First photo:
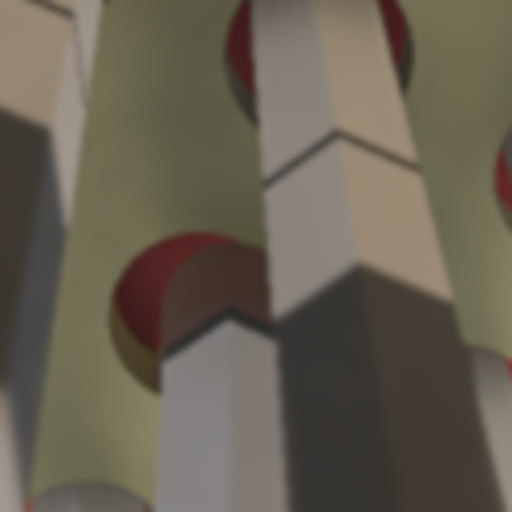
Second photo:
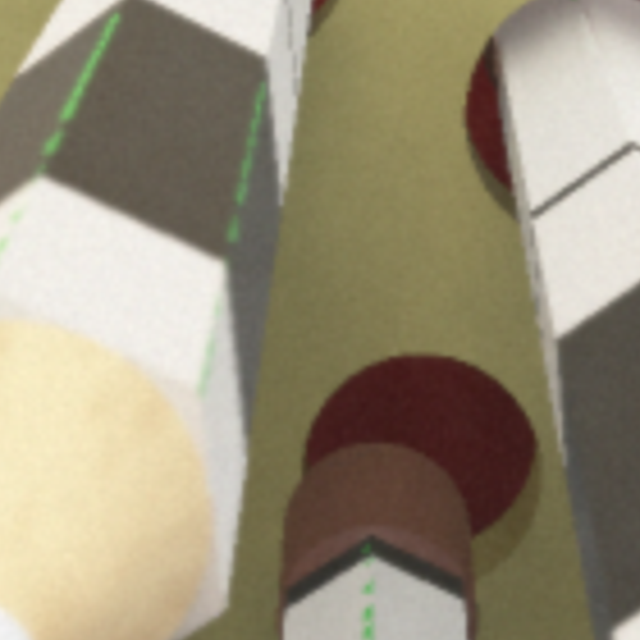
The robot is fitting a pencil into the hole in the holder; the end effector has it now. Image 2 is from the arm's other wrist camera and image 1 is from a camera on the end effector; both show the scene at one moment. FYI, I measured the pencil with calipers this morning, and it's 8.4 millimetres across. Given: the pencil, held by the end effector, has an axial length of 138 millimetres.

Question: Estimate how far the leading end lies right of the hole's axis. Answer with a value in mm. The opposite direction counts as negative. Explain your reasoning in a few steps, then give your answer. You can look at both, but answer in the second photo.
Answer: Leading end at (376, 528), hole at (422, 475)
Gap along the axis ≈ 2.7 mm
Pushed straight in, it lands at (376, 511)
Its miss has a component of 45.9 px left
Scale that way ≈ 21.96 px/mm
Offset = 45.9 / 21.96 = 2.1 mm
=> -2.1

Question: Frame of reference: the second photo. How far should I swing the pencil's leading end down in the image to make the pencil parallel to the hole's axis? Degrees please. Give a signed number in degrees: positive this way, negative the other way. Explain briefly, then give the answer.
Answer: Leading end at (376, 528)
10 mm back along its center line: (377, 601)
If it were straight, that would be at (376, 592)
The difference has a component of 9.1 px down in the image
At about 23.05 px/mm, that's 9.1 / 23.05 = 0.4 mm
Its tail end leans asin(0.4 / 10) = 2° that way, so its leading end points up in the image
=> +2

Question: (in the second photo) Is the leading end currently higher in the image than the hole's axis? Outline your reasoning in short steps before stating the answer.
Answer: Leading end at (376, 528), hole at (422, 475)
Gap along the axis ≈ 2.7 mm
Pushed straight in, it lands at (376, 511)
Its miss has a component of 36.1 px down in the image
Scale that way ≈ 21.76 px/mm
Offset = 36.1 / 21.76 = 1.7 mm
=> no
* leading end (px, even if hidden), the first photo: (233, 307)
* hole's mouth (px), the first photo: (199, 320)
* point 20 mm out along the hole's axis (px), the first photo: (199, 443)
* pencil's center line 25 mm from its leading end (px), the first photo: (235, 449)
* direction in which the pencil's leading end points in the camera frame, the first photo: [-0.03, -0.43, 0.90]
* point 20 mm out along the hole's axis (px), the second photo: (426, 604)
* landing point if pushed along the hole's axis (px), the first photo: (233, 292)

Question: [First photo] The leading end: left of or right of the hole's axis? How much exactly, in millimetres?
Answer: right, 2.0 mm

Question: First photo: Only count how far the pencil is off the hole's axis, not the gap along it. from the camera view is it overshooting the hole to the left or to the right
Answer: to the right

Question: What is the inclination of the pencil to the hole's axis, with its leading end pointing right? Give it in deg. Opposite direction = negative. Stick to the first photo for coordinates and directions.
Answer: 0

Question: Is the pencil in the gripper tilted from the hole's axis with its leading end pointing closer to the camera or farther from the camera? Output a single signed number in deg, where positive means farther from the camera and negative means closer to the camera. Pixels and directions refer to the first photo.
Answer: +2

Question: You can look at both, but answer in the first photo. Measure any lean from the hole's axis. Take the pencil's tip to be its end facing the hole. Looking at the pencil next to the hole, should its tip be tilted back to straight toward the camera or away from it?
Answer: Its tip should be tilted back toward the camera.
